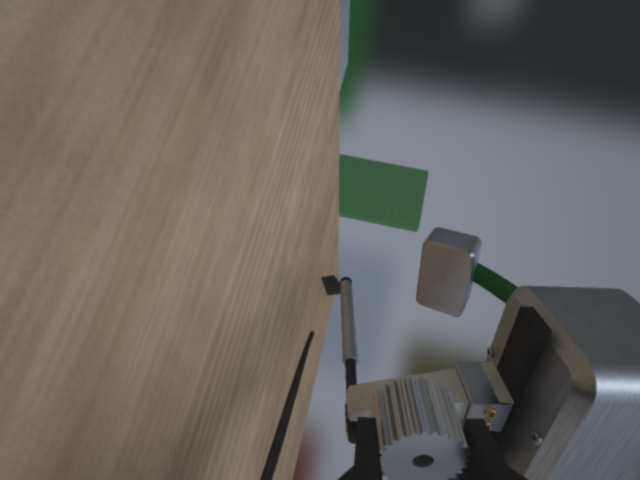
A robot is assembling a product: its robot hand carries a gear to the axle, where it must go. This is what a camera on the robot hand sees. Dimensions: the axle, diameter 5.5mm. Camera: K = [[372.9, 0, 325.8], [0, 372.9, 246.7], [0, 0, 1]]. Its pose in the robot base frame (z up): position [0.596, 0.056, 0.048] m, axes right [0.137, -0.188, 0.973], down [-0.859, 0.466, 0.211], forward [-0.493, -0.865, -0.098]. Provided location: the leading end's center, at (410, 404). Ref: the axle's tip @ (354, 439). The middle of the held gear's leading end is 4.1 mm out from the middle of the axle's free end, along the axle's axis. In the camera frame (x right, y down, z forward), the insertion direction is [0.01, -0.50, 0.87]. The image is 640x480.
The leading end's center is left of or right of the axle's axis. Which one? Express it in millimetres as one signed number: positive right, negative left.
24
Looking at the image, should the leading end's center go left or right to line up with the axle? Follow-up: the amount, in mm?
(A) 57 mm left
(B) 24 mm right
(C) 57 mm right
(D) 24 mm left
D
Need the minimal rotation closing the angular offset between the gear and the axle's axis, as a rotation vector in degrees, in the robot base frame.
[0, 0, 0]
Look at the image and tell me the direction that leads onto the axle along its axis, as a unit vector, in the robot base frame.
[0.00, -0.98, -0.18]
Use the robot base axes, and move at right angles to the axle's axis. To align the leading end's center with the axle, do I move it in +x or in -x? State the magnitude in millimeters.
-x, 31 mm
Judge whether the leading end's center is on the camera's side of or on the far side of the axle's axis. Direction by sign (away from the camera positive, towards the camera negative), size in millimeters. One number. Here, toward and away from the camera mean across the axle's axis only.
-25
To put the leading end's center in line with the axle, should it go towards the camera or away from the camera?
Away
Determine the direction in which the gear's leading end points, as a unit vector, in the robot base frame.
[0.00, -0.98, -0.18]
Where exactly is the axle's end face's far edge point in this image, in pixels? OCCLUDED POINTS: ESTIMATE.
(355, 443)
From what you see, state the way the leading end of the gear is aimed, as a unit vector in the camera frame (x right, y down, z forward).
[0.01, -0.50, 0.87]
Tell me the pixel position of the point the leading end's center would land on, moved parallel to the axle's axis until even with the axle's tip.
(408, 395)
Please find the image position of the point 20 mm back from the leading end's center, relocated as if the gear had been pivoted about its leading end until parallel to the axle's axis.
(422, 457)
